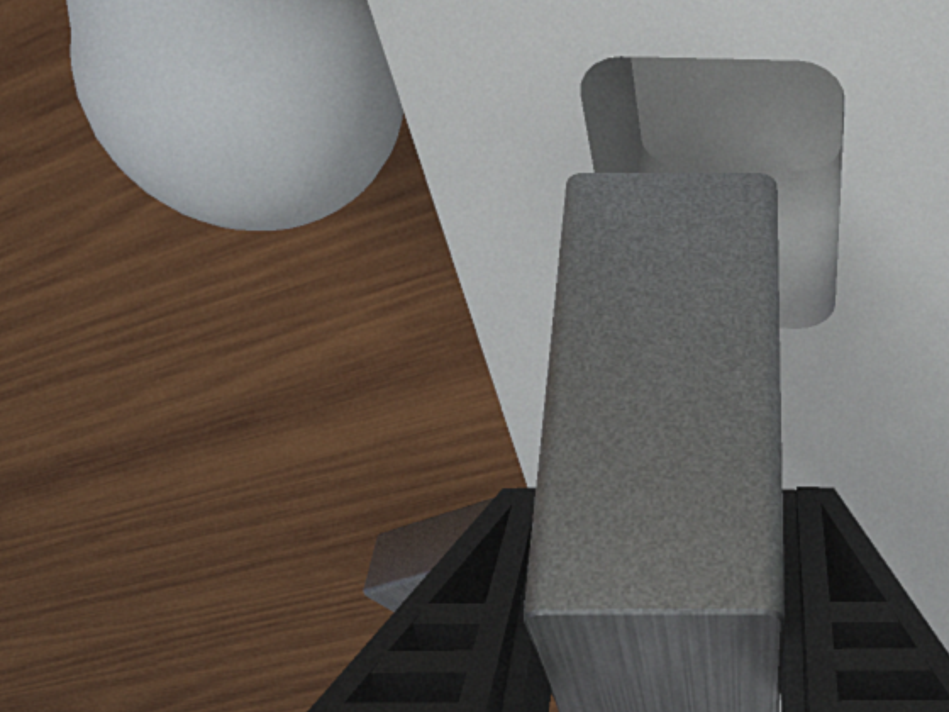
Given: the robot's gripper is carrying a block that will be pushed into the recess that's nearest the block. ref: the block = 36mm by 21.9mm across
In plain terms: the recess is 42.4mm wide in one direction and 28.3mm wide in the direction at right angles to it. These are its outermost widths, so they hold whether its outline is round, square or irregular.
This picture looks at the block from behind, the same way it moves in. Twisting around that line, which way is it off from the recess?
Clockwise.

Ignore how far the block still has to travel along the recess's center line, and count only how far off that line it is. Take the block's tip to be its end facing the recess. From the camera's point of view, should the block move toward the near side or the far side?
Toward the near side.

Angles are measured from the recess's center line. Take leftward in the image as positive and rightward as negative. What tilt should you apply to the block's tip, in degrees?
-4°

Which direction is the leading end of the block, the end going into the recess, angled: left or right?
left

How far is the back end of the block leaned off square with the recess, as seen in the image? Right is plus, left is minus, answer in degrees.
4°

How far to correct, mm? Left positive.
-4 mm

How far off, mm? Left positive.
4 mm

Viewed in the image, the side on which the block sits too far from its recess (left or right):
Left

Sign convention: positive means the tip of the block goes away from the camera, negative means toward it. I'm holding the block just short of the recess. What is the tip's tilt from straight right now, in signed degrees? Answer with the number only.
-2

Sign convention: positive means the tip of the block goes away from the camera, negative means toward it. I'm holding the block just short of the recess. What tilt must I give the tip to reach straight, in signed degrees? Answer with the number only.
2

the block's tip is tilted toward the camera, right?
yes
